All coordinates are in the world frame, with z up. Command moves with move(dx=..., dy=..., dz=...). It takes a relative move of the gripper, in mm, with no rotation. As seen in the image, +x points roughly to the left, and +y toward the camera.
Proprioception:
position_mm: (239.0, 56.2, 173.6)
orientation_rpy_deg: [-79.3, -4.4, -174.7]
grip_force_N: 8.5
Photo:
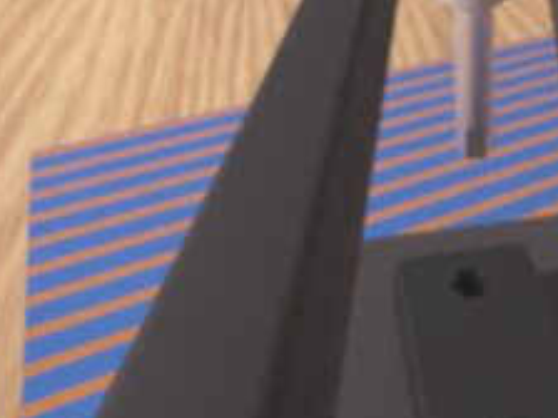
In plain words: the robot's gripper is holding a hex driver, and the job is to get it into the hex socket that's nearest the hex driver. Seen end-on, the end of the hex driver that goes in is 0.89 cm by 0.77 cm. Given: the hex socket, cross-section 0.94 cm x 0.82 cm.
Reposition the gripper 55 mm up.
move(dx=0.0, dy=0.0, dz=55.0)
